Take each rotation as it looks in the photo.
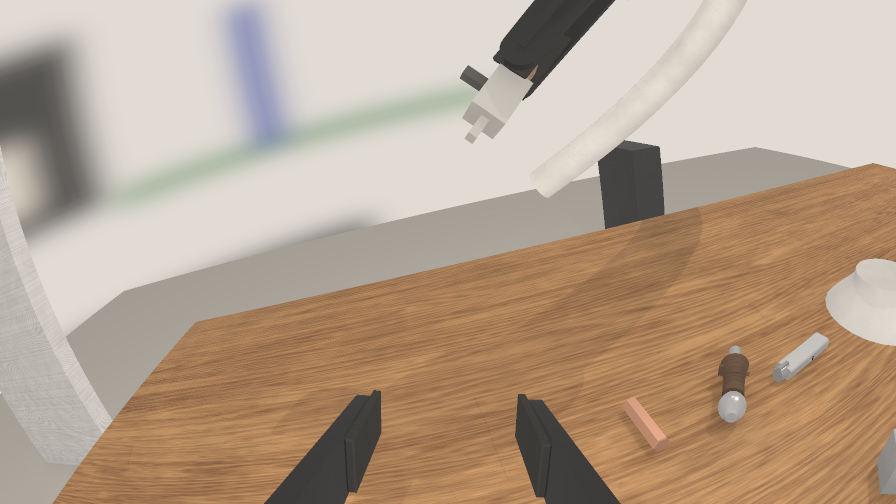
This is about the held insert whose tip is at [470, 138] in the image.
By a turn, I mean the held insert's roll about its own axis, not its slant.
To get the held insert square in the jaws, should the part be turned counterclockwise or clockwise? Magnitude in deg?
Counterclockwise, 16 degrees
